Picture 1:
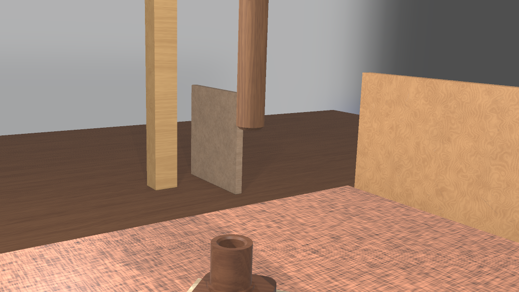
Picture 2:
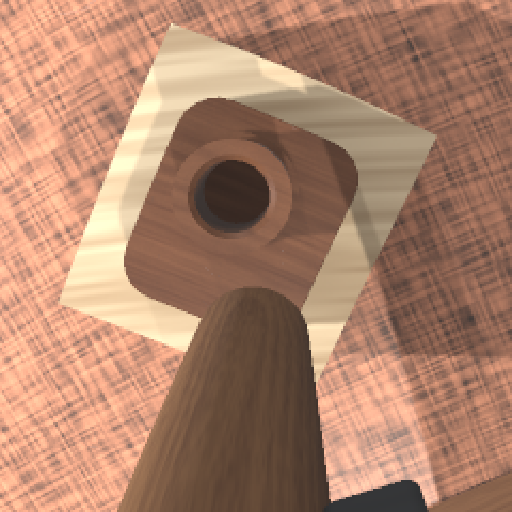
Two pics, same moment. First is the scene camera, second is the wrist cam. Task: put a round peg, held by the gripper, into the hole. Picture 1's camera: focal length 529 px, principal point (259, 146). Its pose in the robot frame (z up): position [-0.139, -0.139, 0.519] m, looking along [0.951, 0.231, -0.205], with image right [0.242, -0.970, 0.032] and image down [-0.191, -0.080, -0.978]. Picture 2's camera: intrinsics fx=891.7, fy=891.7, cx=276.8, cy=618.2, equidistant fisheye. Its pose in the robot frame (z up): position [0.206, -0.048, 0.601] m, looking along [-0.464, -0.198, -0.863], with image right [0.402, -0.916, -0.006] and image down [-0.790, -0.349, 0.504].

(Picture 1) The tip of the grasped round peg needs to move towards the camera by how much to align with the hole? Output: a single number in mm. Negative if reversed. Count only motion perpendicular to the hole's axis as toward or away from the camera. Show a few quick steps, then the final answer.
Tip at (250, 128), hole at (231, 242)
Gap along the axis ≈ 82.3 mm
Pushed straight in, it lands at (246, 252)
Its miss has a component of 9.9 px towards the camera
Scale that way ≈ 0.58 px/mm
Offset = 9.9 / 0.58 = 17.1 mm
Final answer: -17.1
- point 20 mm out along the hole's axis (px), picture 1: (232, 214)
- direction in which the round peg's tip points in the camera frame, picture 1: [-0.03, 0.98, 0.20]
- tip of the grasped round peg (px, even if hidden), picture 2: (253, 338)
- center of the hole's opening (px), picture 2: (231, 196)
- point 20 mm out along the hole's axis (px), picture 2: (226, 201)
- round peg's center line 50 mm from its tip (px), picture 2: (238, 439)
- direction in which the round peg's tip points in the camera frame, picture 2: [0.01, -0.50, 0.86]
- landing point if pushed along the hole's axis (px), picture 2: (263, 268)
